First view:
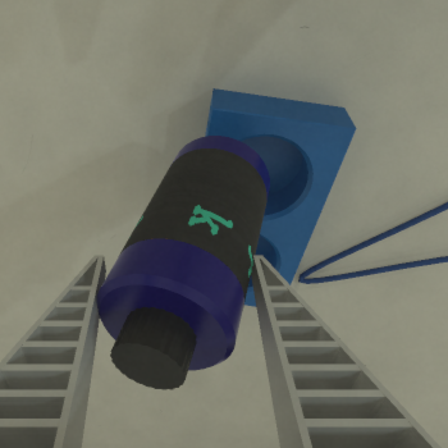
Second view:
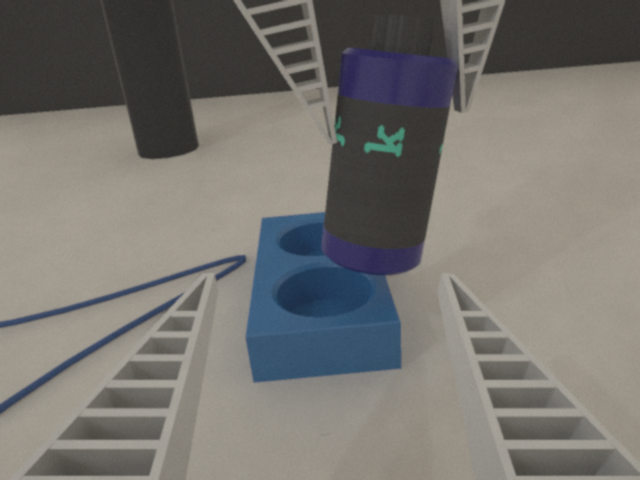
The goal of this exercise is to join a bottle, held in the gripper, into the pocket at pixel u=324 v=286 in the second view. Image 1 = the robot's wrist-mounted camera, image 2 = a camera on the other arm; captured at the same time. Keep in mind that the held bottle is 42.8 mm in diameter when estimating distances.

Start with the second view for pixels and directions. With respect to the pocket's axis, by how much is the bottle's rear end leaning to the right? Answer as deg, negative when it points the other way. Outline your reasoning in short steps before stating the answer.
Leading end at (370, 255)
50 mm back along its center line: (387, 139)
If it were straight, that would be at (365, 141)
The difference has a component of 22.5 px to the right
At about 2.59 px/mm, that's 22.5 / 2.59 = 8.7 mm
Its rear end leans asin(8.7 / 50) = 10° that way, so its leading end points to the left
Final answer: +10
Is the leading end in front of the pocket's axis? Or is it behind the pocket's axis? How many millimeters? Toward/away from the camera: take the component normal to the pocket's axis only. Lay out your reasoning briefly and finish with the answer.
The second view: leading end at (370, 255), pocket at (324, 286)
The first view: leading end at (220, 178), pocket at (260, 181)
Let g be the gap along the axis, d the offset away from the second view's camera, and s the offset to the right in the second view
s ≈ 21.5 mm
In the second view it looks 11.5 mm out along the axis: 0.85 g + 0.52 d - 0.03 s = 11.5
In the first view it looks -3.3 mm out along the axis: 0.52 g + 0.79 d - 0.33 s = -3.3
Solving: g = 19.0 mm, d = -7.7 mm
Final answer: 7.7 mm in front
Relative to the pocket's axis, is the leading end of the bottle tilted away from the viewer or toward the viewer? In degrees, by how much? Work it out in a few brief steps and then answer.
If it were straight, the bottle would be seen about 62° from end-on
It's seen about 68° from end-on
Its rear end leans 68 - 62 = 6° away from the viewer, so its leading end points toward the viewer
Final answer: 6 deg toward
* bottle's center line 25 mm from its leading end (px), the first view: (206, 213)
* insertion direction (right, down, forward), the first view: [0.11, -0.62, 0.78]
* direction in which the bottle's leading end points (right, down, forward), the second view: [-0.10, 0.92, 0.37]
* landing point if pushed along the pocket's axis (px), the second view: (371, 293)
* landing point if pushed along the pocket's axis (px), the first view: (221, 157)
